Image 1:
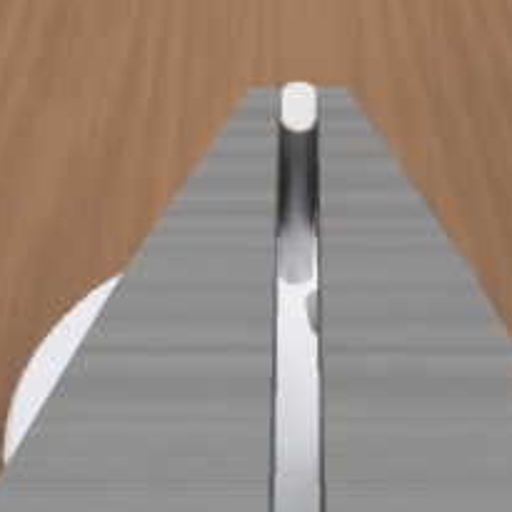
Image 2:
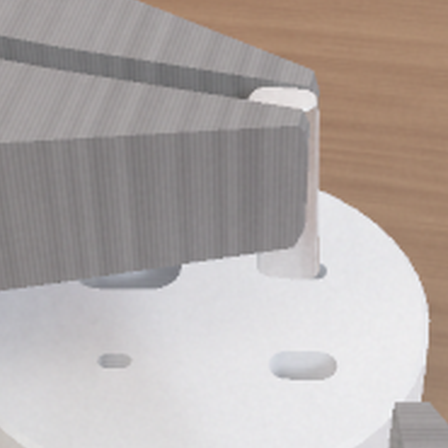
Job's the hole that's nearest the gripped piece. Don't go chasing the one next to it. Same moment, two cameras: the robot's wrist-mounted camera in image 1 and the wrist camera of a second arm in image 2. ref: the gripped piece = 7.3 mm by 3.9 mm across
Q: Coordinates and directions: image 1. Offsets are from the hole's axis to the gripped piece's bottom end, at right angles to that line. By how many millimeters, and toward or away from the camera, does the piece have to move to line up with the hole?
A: 2.8 mm away from the camera.
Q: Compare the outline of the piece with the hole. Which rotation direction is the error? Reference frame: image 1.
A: Clockwise
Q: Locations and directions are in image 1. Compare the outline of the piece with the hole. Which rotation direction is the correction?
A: Counterclockwise
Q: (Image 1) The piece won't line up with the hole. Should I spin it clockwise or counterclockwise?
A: Spin it 9.4° counterclockwise.
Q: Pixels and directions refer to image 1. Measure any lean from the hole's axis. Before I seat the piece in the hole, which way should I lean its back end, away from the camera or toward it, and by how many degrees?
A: Away from the camera, by 2.4 degrees.
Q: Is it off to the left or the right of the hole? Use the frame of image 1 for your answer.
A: left
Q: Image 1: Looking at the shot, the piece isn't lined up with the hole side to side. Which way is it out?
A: Left
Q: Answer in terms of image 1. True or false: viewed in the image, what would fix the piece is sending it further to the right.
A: True
